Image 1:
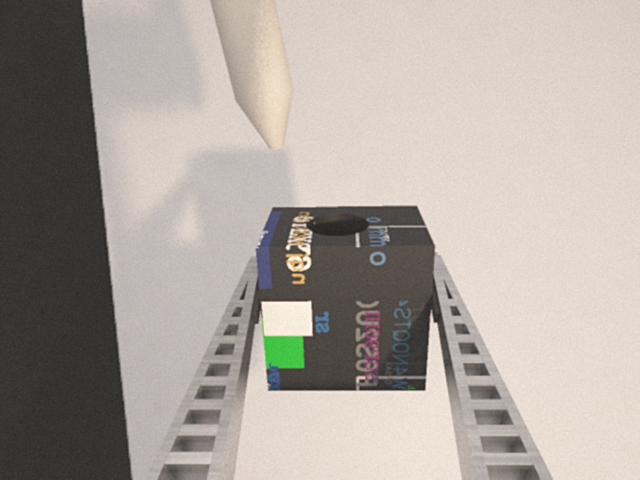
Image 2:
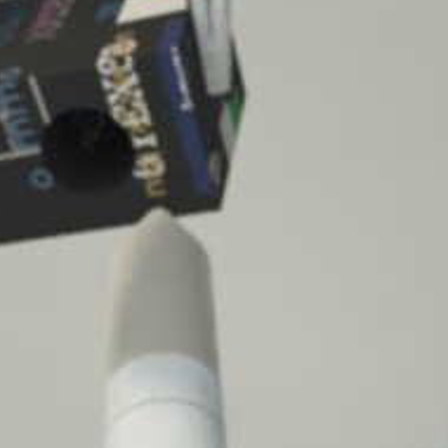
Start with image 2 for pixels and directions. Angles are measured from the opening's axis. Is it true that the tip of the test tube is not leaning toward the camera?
Yes
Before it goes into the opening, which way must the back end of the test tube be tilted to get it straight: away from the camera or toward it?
The back end must be tilted 3.7° away from the camera.
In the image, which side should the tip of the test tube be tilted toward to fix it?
Right
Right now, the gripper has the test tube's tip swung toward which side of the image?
Left
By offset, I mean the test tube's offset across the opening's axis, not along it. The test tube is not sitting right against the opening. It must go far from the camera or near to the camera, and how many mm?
Far from the camera, by 7.9 mm.
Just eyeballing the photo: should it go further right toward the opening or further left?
It should go further left.
